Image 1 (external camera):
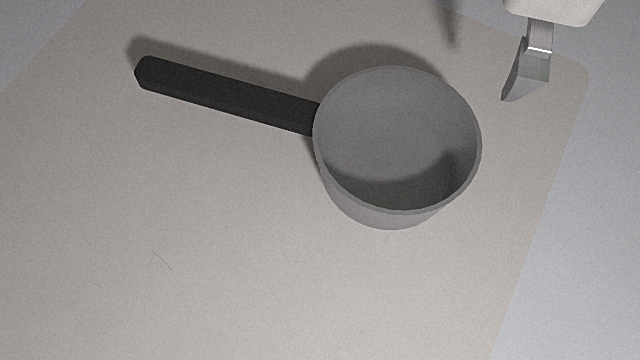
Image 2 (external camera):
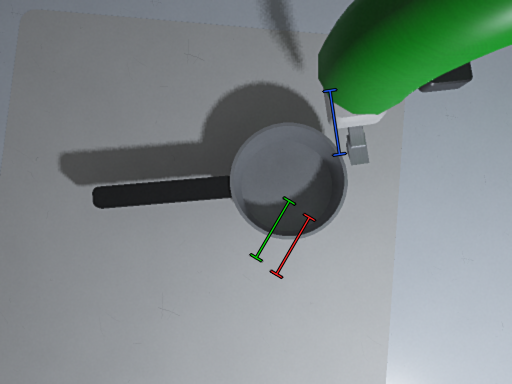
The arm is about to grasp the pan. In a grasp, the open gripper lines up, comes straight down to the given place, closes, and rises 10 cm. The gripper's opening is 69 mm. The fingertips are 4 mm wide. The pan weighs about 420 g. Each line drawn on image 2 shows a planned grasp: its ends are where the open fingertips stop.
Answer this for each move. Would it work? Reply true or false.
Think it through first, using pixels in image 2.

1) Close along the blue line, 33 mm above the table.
Open fingertips: (329, 90) and (339, 154)
Way in: a finger hits the pan at (342, 156).
Answer: false
